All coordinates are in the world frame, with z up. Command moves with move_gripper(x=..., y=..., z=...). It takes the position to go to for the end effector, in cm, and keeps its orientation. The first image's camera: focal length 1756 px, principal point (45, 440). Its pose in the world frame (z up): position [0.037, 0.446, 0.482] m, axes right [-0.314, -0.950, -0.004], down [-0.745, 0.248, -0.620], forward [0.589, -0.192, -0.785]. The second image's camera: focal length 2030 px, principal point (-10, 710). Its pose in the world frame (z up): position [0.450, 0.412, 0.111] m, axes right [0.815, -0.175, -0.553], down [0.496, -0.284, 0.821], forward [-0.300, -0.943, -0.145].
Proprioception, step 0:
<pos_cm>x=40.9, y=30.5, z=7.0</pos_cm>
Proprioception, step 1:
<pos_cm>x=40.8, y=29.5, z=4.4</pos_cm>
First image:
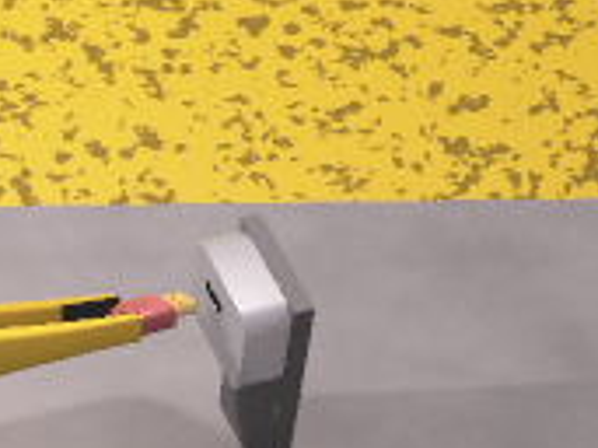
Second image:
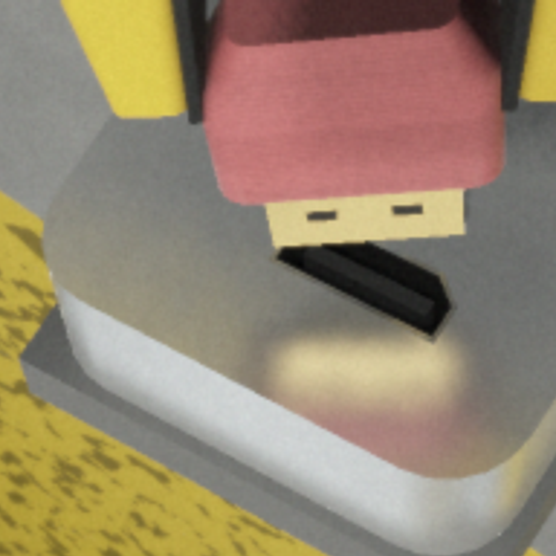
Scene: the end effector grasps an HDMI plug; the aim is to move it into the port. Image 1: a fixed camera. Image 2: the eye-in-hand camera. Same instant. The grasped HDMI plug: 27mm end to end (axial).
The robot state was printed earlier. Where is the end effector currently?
x=40.8, y=29.5, z=4.4
